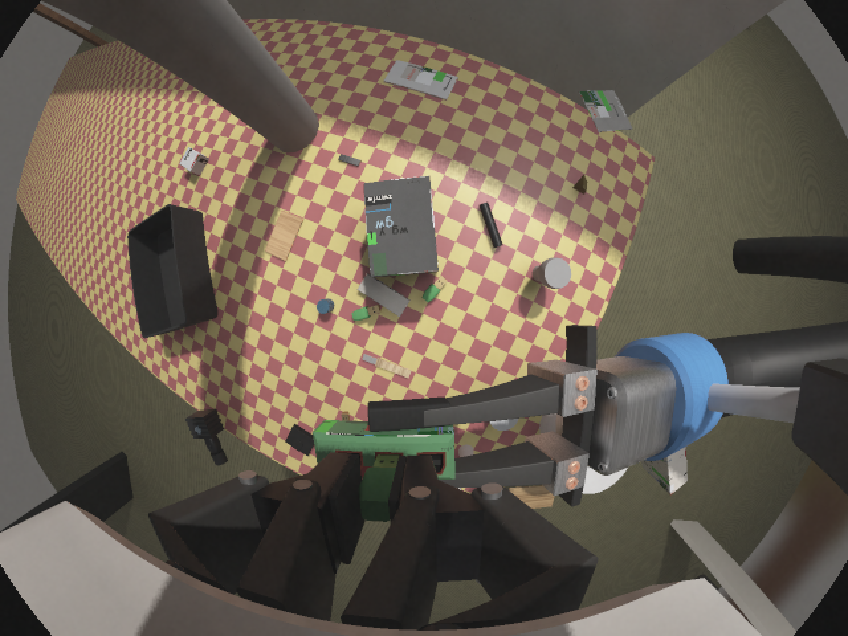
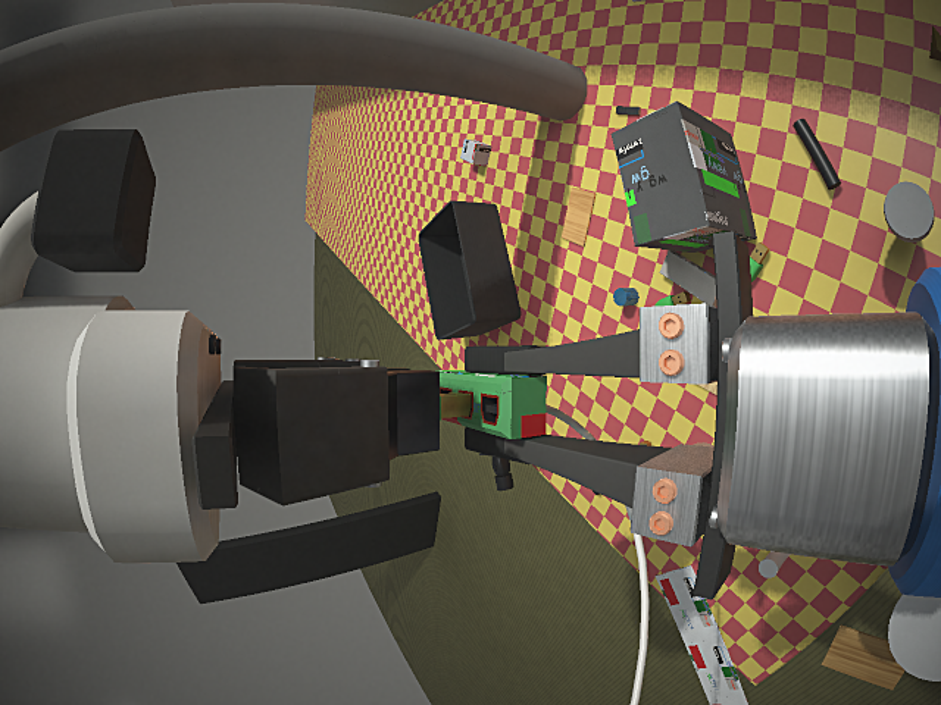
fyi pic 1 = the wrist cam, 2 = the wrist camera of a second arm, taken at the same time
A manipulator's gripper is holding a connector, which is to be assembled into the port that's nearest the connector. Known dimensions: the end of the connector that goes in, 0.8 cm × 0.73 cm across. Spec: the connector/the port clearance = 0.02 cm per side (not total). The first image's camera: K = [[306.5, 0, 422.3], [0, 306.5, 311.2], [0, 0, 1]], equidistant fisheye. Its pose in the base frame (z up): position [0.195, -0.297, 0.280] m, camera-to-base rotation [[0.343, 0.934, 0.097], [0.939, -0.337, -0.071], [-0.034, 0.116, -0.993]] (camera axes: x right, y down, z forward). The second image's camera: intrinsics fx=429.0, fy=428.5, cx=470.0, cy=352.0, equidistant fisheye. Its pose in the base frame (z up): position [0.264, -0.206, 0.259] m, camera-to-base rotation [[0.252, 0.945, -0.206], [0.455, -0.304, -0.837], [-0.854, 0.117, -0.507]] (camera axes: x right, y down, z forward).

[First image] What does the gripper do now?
It's lined up and straight, so push it straight in.
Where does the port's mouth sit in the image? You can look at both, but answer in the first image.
[389, 463]
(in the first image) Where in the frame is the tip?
[389, 463]
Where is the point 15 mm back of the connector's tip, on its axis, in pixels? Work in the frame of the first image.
[383, 485]
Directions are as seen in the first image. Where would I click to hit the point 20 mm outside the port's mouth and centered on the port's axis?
[380, 493]
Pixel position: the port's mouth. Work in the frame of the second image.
[465, 404]
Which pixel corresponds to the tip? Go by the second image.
[465, 404]
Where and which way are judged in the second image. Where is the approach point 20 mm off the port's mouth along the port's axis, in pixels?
[411, 408]
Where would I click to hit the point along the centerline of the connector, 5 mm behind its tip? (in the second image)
[452, 405]
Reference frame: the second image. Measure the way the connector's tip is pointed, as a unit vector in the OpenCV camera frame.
[0.86, 0.00, 0.51]
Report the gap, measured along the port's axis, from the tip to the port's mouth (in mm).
0.2 mm
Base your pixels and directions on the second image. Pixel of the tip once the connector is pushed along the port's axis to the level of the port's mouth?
[465, 404]
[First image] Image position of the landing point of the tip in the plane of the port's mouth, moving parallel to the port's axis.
[389, 463]
